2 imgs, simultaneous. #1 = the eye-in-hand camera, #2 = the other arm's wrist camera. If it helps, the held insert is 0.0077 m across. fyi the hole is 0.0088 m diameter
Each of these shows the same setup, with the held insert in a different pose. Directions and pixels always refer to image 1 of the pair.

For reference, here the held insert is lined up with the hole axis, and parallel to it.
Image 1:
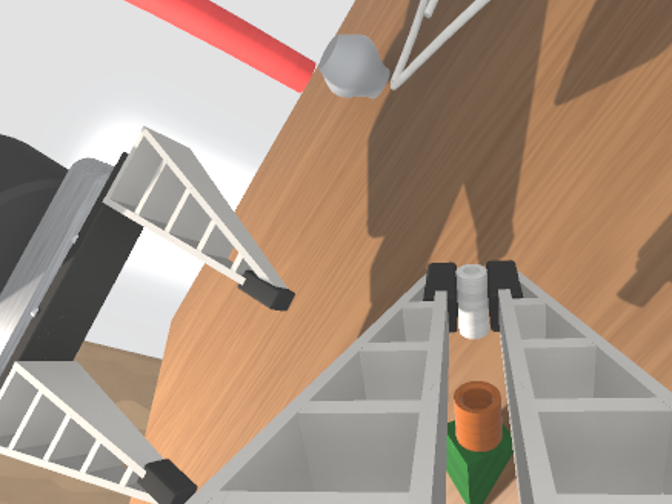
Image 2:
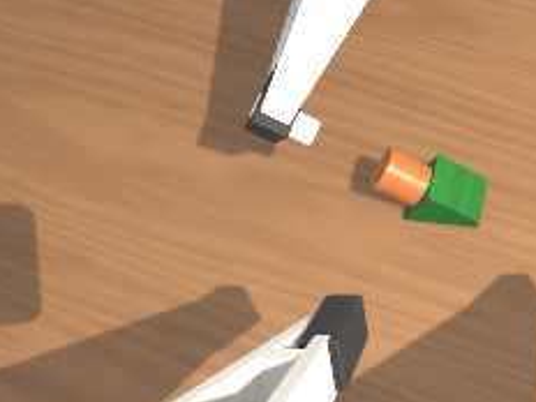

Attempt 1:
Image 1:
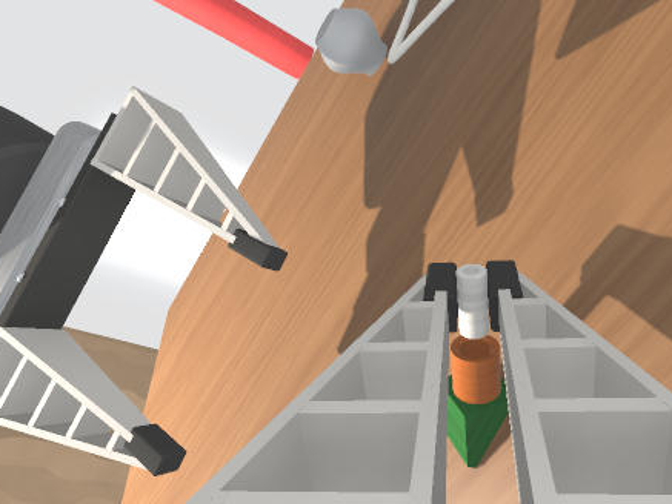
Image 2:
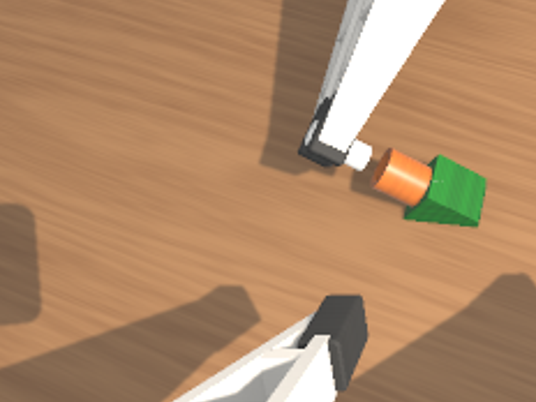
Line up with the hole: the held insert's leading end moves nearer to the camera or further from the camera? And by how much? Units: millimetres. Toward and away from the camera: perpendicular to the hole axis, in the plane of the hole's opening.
Further, 0.1 mm
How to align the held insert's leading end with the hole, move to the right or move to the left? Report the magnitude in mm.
0.0 mm
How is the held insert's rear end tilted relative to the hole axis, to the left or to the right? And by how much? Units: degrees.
0°
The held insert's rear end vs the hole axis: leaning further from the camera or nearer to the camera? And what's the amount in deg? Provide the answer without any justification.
0°
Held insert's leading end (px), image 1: (474, 330)

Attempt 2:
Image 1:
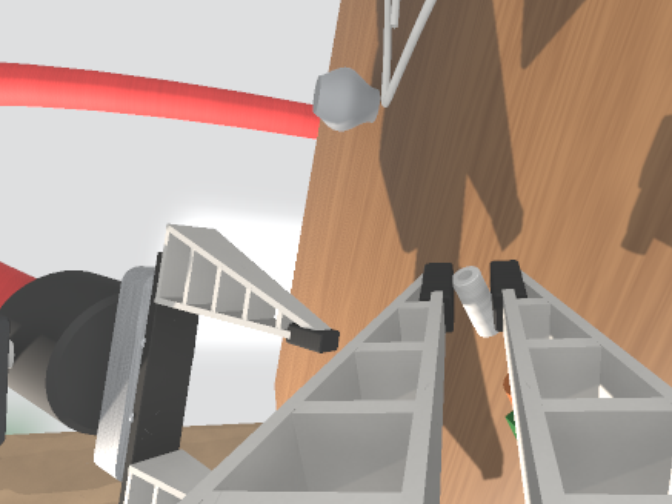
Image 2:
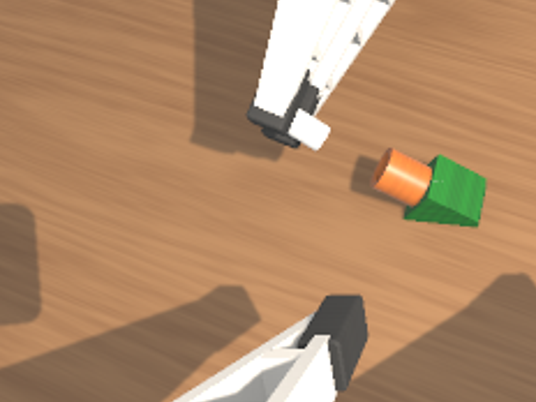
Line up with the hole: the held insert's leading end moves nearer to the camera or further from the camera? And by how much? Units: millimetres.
Nearer, 1.1 mm
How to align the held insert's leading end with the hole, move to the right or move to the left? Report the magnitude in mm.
Right, 2.5 mm
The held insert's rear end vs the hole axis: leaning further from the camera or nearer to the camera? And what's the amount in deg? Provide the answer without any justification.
Nearer, 5°
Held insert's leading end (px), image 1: (490, 326)
